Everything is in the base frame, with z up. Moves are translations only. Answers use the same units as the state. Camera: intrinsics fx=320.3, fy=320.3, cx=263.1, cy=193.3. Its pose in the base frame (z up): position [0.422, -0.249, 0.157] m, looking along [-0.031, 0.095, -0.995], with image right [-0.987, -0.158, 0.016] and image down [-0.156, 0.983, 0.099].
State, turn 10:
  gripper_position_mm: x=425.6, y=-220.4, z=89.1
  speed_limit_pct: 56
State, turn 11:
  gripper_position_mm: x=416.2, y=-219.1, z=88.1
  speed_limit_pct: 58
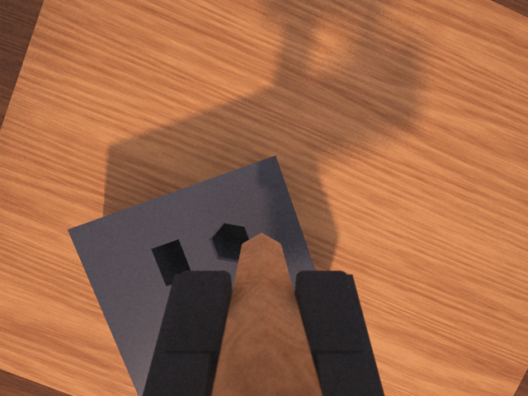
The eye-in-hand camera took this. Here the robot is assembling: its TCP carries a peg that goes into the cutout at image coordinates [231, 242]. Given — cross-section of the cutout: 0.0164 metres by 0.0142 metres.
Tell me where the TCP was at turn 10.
x=425.6, y=-220.4, z=89.1

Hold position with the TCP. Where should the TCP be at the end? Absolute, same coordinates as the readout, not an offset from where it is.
x=416.2, y=-219.1, z=88.1
